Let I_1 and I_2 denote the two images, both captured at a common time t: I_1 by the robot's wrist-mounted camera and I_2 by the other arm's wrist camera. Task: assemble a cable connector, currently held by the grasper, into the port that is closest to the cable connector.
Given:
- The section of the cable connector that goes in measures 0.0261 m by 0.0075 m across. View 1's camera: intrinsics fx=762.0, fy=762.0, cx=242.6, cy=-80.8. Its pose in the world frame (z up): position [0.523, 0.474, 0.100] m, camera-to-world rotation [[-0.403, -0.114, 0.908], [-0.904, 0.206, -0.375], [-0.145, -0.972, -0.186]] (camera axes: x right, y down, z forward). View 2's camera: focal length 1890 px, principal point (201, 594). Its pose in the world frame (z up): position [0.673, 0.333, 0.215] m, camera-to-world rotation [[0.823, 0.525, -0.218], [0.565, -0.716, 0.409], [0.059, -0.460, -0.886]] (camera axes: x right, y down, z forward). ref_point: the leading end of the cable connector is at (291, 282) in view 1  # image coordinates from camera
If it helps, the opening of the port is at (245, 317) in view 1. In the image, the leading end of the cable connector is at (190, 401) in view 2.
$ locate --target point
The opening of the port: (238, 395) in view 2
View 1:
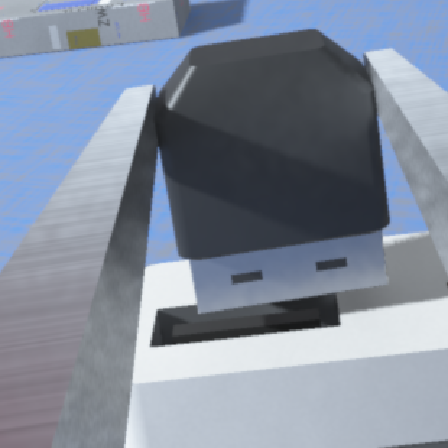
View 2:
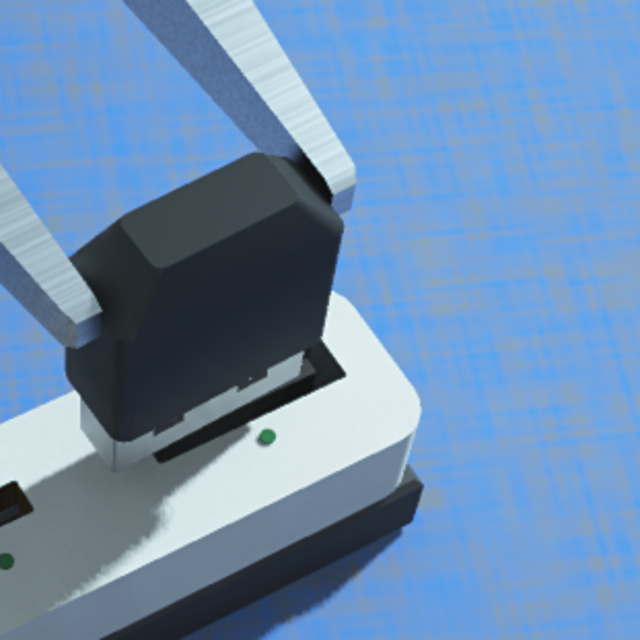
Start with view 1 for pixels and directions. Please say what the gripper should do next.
Roll the cable connector 3° clockwise, as seen from its top. Move the cable connector 7 mm left. Then push it straight in.
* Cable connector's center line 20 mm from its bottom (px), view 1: (271, 151)
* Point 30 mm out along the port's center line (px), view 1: (212, 120)
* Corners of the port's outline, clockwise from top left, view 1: (156, 308), (335, 287), (341, 326), (149, 348)
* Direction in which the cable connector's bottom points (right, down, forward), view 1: [0.14, 0.97, 0.19]
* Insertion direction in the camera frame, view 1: [0.14, 0.97, 0.19]
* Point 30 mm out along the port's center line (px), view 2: (260, 238)
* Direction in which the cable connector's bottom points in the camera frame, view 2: [-0.06, 0.46, 0.89]
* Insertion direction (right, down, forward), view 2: [-0.06, 0.46, 0.89]
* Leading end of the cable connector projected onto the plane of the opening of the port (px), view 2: (188, 421)
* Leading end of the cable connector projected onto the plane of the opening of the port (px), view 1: (295, 309)
